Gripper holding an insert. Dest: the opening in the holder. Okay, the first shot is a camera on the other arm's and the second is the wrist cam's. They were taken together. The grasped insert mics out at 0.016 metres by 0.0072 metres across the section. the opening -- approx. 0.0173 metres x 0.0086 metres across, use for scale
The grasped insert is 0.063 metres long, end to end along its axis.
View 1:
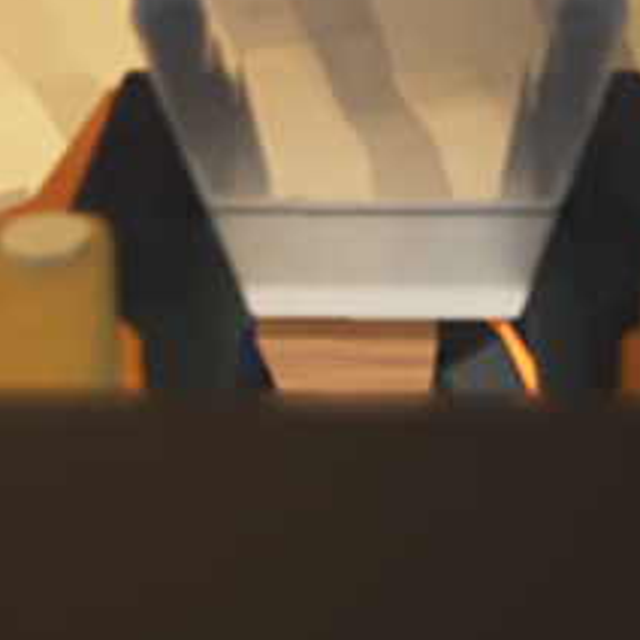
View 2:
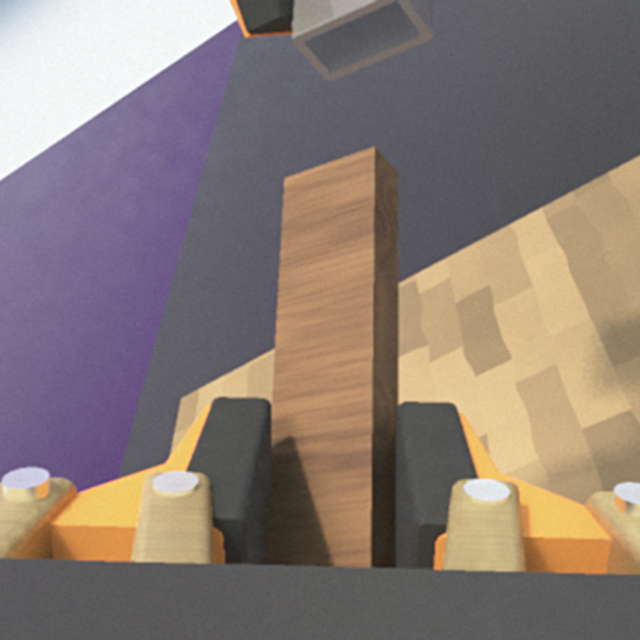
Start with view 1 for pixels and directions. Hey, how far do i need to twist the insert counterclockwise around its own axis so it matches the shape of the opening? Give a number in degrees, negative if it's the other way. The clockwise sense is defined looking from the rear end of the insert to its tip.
0

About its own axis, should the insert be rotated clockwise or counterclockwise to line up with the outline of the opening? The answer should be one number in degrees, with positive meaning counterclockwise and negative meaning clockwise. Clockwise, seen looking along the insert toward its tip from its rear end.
0

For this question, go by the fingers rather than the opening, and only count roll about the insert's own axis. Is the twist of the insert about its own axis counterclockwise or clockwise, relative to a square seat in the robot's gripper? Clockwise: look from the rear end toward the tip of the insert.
counterclockwise

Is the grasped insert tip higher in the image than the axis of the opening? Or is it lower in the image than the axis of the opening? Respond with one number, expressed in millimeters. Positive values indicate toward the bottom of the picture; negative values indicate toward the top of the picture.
-0.3

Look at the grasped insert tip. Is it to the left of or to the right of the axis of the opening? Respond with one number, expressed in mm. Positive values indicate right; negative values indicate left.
-3.5

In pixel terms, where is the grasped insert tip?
[347, 299]

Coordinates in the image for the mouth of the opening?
[385, 239]

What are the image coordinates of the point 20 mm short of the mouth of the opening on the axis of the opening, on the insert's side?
[386, 292]

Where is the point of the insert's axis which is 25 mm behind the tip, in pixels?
[353, 347]

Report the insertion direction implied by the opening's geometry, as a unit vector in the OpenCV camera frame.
[-0.02, -0.34, -0.94]

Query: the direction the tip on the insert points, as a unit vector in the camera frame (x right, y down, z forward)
[-0.02, -0.34, -0.94]

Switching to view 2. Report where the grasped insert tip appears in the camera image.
[340, 175]

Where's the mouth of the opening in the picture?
[362, 38]

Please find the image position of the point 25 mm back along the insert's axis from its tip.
[336, 323]

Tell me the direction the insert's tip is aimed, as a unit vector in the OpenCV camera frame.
[0.03, -0.93, 0.37]

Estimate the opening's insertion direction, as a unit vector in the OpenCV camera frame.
[0.03, -0.93, 0.37]

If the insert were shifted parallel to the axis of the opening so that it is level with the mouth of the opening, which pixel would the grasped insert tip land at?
[344, 47]

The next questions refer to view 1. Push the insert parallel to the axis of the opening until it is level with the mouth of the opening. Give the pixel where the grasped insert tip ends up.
[338, 235]
